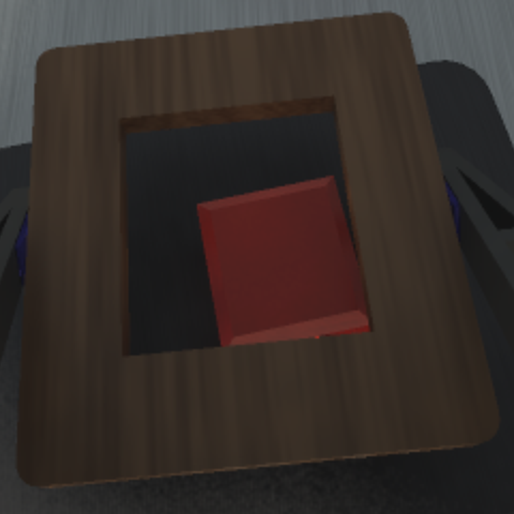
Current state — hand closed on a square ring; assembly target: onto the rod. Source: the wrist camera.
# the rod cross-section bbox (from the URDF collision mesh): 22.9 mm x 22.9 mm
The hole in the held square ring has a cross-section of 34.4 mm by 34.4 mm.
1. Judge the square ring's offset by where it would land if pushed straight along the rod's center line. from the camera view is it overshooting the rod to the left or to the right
to the left

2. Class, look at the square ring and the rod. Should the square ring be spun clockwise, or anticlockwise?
anticlockwise

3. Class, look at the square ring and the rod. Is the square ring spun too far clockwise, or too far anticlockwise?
clockwise

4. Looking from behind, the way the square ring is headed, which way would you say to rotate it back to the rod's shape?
Counterclockwise.

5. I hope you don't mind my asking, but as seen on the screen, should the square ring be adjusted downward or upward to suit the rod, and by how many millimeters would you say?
Downward, 4 mm

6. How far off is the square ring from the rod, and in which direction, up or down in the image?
4 mm up

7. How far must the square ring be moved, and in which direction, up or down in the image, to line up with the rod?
4 mm down
